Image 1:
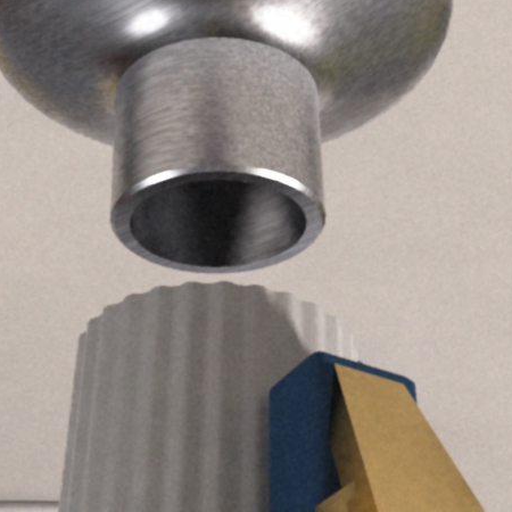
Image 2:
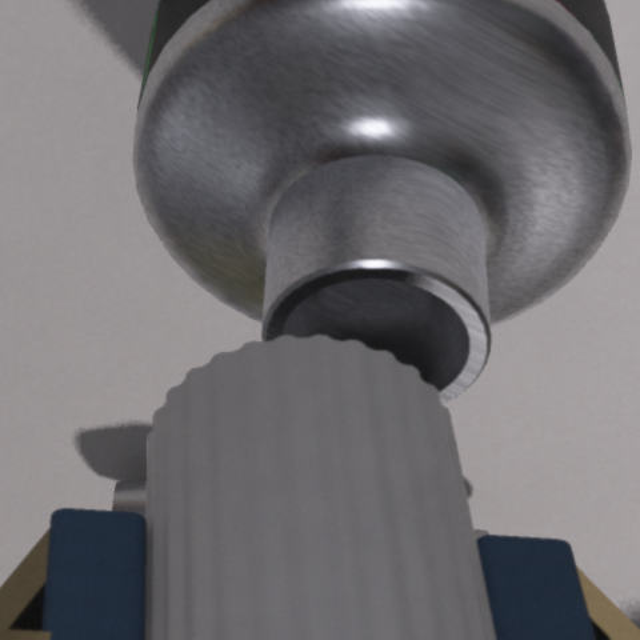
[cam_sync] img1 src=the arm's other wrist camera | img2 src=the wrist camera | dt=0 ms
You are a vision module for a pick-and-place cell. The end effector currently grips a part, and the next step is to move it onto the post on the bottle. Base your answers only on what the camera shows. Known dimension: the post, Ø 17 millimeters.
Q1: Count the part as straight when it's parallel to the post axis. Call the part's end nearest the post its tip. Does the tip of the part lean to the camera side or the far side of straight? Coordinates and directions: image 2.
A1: It leans to the far side, by 4°.

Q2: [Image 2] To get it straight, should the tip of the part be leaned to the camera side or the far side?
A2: Lean it 4° to the camera side.

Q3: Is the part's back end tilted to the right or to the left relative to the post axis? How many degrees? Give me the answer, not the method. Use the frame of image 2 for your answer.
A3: Right, 6 degrees

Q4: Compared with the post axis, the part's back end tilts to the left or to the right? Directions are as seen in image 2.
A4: Right

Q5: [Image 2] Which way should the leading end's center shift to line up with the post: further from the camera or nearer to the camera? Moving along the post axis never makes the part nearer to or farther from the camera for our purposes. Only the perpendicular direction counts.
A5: Nearer

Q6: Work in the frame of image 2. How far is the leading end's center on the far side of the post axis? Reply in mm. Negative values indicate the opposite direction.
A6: 1.8
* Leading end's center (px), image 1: [217, 359]
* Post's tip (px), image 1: [218, 226]
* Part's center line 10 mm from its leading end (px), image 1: [213, 478]
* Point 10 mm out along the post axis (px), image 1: [219, 343]
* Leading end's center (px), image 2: [299, 449]
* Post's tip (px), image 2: [374, 345]
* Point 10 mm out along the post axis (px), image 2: [374, 449]
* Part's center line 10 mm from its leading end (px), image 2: [309, 557]
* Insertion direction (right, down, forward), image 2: [0.14, -0.64, 0.76]
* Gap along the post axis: 8.9 mm
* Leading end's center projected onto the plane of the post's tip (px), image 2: [303, 359]
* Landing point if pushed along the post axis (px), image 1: [215, 259]
